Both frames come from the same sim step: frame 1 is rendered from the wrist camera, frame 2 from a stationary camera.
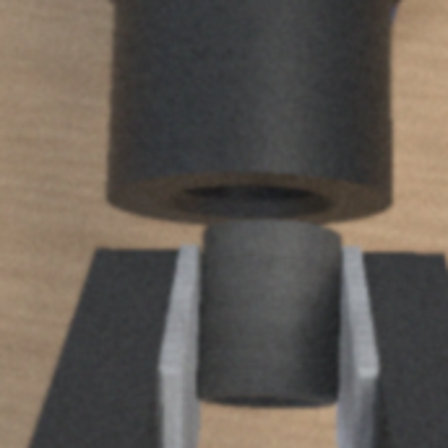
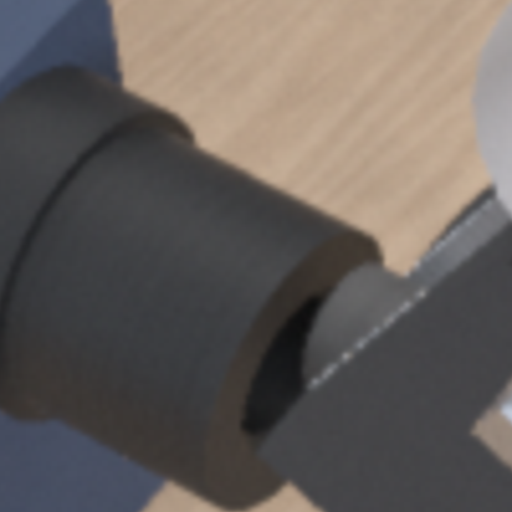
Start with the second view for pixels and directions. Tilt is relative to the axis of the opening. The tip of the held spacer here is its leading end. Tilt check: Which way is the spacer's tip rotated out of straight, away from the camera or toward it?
The tip is rotated 3° away from the camera.

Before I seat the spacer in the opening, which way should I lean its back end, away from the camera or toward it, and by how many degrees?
Away from the camera, by 3 degrees.

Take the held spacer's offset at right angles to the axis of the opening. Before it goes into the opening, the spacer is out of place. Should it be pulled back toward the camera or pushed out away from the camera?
Pushed out

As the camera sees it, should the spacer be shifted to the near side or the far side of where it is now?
the far side

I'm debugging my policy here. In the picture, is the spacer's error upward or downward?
Upward
